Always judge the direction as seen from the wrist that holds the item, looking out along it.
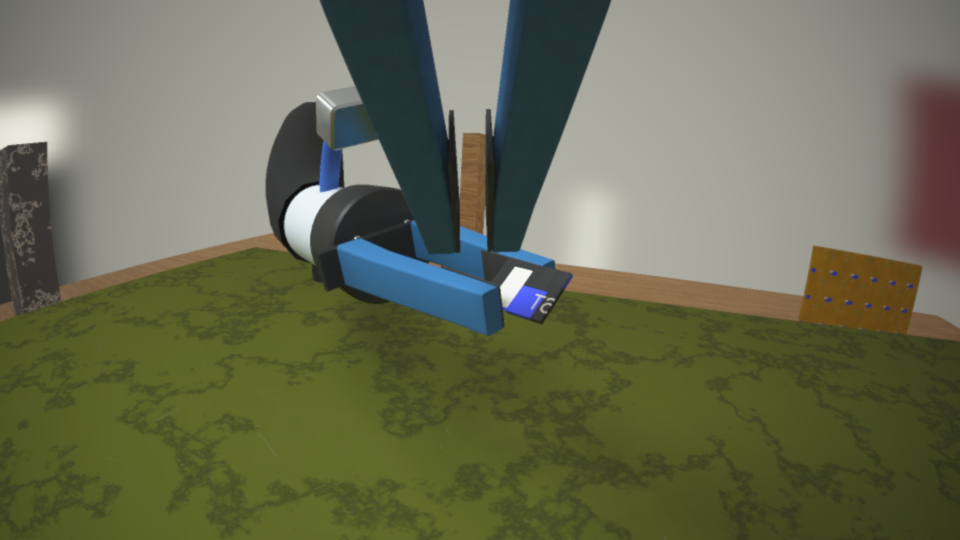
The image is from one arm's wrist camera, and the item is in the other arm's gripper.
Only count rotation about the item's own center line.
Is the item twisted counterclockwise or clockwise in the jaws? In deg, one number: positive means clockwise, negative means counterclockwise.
26.6

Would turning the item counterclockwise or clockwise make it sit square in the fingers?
counterclockwise
